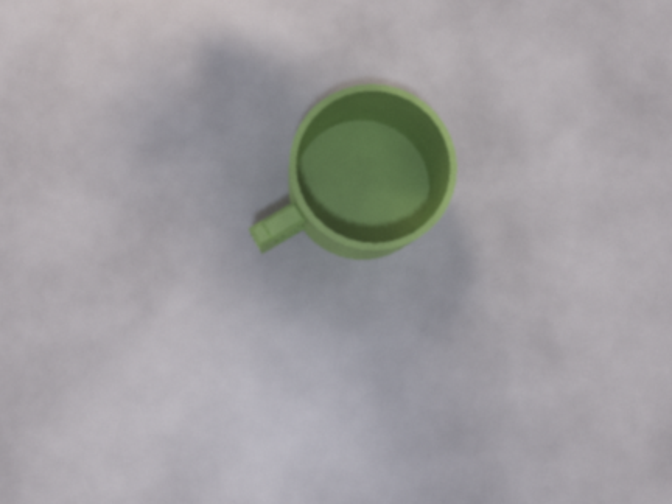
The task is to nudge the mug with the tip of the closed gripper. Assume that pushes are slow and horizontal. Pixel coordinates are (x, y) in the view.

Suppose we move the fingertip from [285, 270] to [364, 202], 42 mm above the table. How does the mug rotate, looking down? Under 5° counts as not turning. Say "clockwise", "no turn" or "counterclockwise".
counterclockwise
